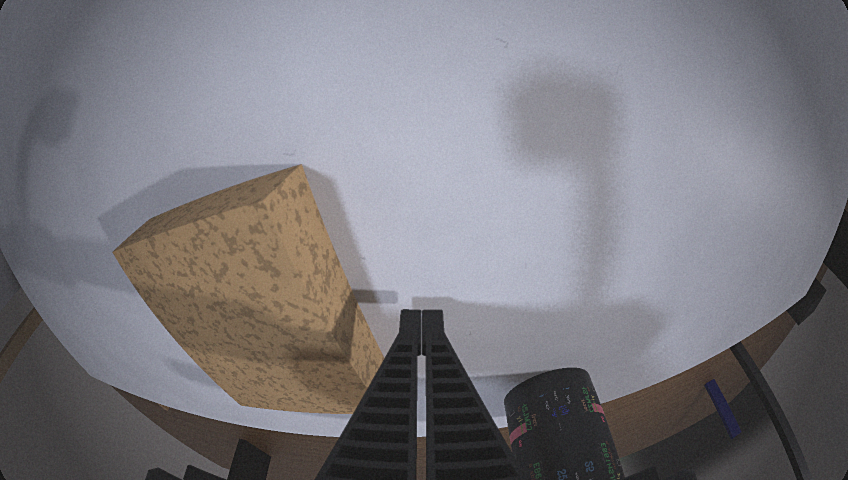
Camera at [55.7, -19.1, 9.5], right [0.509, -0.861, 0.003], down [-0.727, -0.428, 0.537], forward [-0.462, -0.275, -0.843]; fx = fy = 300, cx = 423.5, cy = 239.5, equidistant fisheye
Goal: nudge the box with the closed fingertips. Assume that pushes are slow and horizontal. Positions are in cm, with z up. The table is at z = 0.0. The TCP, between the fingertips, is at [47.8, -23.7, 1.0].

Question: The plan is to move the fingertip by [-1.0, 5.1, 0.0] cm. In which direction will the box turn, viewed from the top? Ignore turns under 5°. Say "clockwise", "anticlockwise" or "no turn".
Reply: anticlockwise
